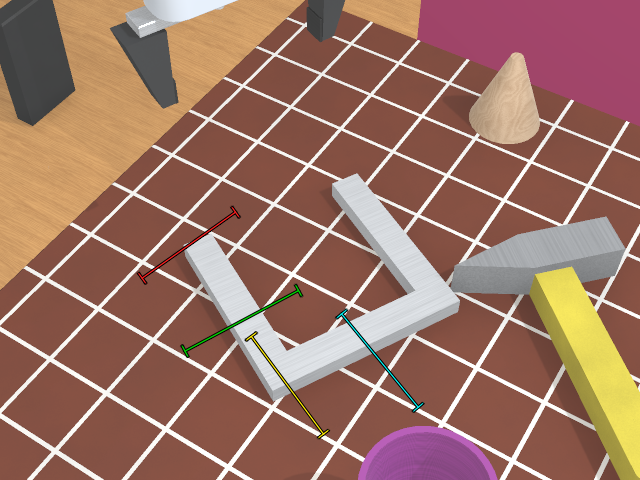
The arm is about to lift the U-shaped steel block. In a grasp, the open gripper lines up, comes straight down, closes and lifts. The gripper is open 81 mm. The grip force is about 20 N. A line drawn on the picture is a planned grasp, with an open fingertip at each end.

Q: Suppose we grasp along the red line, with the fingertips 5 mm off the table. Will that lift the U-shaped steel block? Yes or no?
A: No
